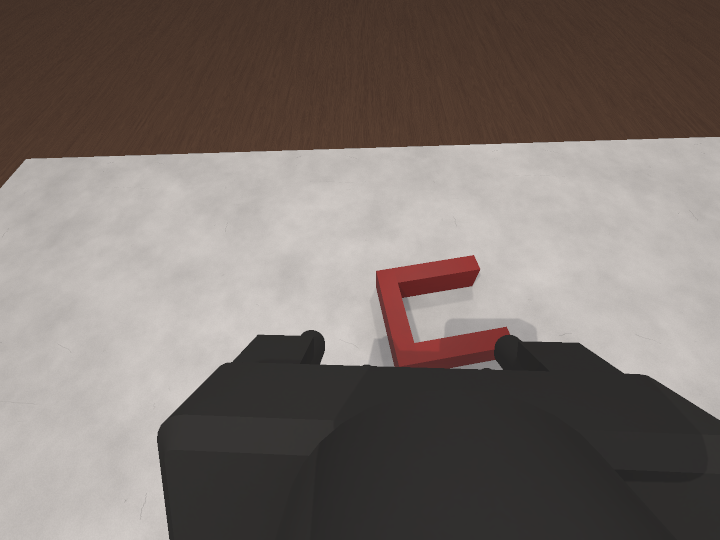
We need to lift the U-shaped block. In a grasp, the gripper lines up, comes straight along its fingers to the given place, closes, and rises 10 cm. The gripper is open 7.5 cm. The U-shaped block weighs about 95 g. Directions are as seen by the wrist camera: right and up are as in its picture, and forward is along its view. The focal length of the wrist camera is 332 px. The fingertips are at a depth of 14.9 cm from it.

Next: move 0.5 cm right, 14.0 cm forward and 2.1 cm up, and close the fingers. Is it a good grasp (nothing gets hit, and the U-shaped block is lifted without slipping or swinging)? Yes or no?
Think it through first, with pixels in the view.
Open fingertips: [348, 284] and [434, 286]
Their height above the table: 2.5 cm
Way in: clear.
The fingers overlap it by 1.3 cm from their tips.
Width at the pads: 2.3 cm
Once gripped, the pads press on it about 15° from head-on.
Weight: about 95 g
Center of mass: [427, 314]
The pads can hold that.
Answer: Yes
